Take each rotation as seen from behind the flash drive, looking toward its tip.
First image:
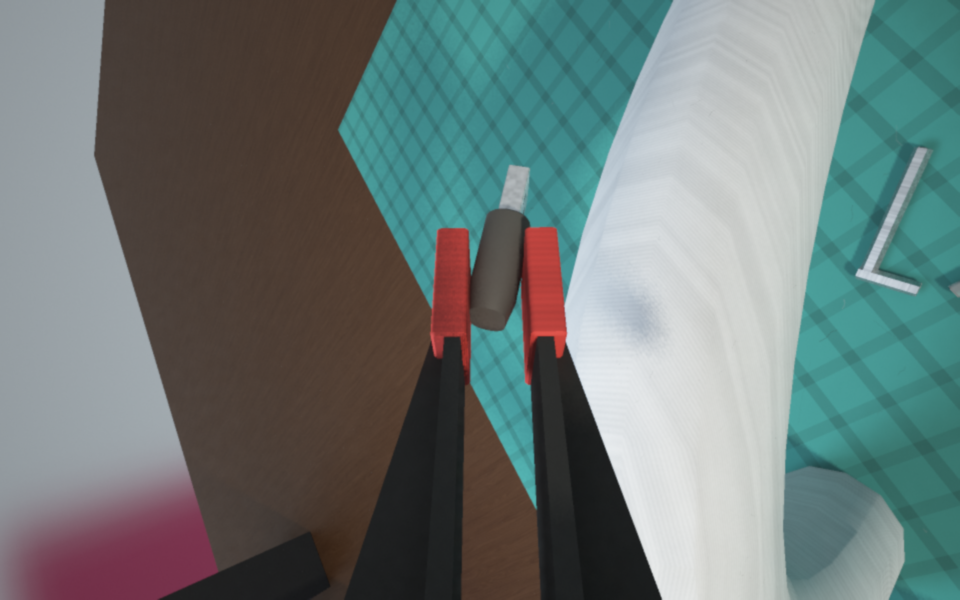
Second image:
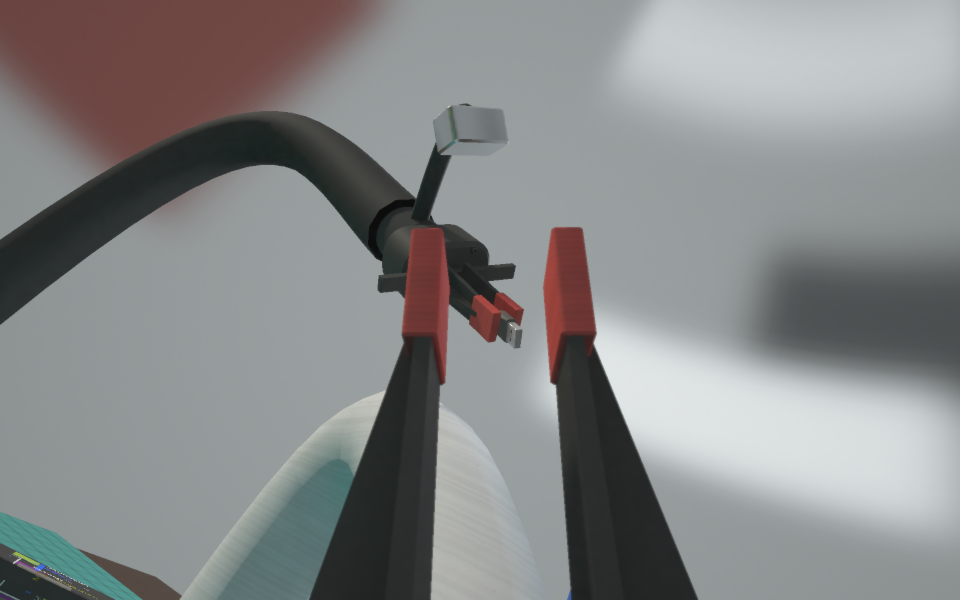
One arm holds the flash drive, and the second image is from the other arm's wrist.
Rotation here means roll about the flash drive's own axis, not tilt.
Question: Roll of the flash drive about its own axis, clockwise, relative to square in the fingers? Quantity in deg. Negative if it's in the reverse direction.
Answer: -1
